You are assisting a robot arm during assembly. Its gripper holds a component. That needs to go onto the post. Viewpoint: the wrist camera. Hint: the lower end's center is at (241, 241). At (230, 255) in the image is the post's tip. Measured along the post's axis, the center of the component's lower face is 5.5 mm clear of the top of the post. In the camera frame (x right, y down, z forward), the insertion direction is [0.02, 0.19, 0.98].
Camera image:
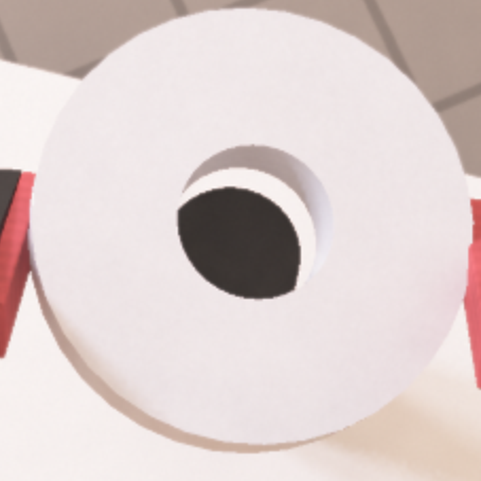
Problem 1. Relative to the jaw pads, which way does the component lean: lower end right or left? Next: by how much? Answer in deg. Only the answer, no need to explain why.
left, 9 degrees
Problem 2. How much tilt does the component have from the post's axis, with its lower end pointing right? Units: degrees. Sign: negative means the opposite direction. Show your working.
Lower end at (241, 241)
10 mm back along its center line: (260, 215)
If it were straight, that would be at (243, 213)
The difference has a component of 16.9 px right
At about 11.51 px/mm, that's 16.9 / 11.51 = 1.5 mm
Its upper end leans asin(1.5 / 10) = 9° that way, so its lower end points left
Answer: -9
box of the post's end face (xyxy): [159, 187, 300, 324]
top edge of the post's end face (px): (229, 186)
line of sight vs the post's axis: 14 degrees
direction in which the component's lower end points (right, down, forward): [-0.12, 0.17, 0.98]
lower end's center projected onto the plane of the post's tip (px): (240, 255)
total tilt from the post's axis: 8 degrees
